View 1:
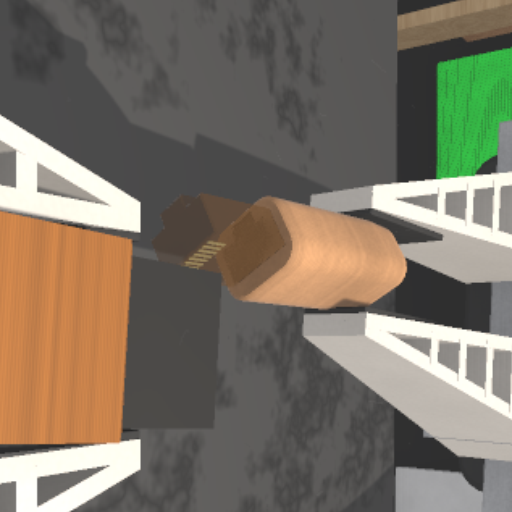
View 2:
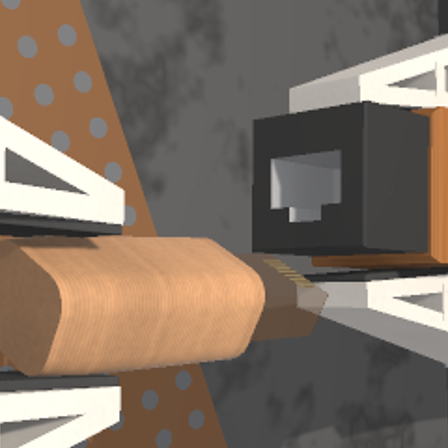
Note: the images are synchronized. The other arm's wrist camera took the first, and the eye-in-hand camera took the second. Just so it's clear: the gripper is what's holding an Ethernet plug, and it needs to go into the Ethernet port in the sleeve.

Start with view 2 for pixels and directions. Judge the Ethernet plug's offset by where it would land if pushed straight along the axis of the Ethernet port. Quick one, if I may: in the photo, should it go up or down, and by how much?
Up, 16.2 mm

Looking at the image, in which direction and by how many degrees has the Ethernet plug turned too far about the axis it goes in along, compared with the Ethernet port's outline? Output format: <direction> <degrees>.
clockwise 29.6

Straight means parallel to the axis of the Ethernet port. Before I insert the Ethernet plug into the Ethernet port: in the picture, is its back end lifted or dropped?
Dropped

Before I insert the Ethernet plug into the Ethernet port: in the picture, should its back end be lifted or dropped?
Lifted

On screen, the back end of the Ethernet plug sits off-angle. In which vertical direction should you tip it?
Up
